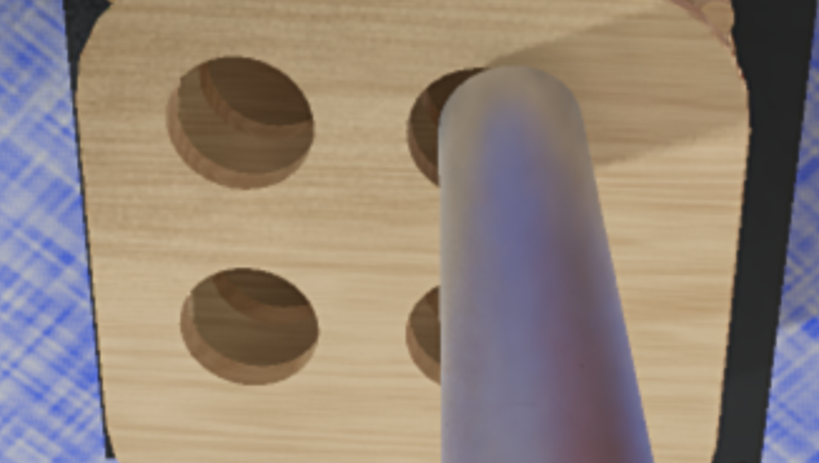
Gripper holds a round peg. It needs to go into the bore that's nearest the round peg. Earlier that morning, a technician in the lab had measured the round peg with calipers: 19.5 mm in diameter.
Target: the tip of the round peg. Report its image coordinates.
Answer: [511, 130]

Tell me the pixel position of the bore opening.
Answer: [479, 135]

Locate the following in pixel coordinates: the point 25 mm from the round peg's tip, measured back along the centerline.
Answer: [523, 236]

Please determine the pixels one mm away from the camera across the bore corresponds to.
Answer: 6.7

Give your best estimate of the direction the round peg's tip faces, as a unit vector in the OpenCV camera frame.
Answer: [-0.13, -0.43, 0.89]

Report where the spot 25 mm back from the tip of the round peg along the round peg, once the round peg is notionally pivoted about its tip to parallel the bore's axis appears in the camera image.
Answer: [499, 221]

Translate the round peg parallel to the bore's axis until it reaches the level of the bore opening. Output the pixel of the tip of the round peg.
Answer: [512, 125]

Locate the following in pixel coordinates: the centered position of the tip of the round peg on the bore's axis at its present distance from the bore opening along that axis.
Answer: [478, 140]

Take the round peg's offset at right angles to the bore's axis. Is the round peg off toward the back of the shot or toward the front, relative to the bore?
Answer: Toward the front

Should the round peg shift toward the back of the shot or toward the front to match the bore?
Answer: Toward the back

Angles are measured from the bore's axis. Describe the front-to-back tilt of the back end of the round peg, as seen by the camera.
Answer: Leaning away from the camera

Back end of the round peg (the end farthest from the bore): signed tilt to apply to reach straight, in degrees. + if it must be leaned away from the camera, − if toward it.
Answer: -4°

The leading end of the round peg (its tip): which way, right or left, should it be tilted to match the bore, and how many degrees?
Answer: Right, 7°

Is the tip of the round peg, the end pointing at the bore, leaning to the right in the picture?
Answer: No
